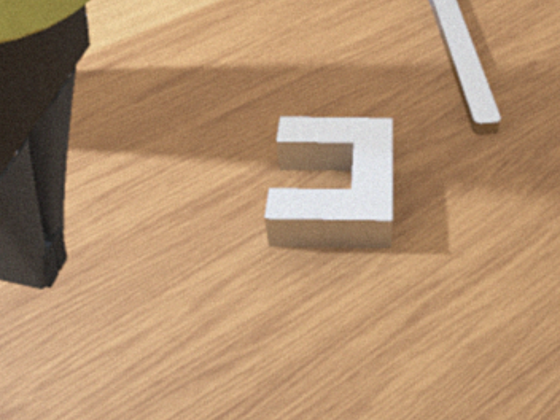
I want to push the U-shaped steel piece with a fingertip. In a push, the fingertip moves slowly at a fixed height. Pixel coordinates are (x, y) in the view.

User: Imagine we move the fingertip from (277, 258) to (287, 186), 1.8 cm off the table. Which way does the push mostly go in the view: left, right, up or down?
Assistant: up

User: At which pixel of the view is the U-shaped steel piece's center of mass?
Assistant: (341, 179)

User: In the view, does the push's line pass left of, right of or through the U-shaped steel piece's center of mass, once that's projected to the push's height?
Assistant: Left of it

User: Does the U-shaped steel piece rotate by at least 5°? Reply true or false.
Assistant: true
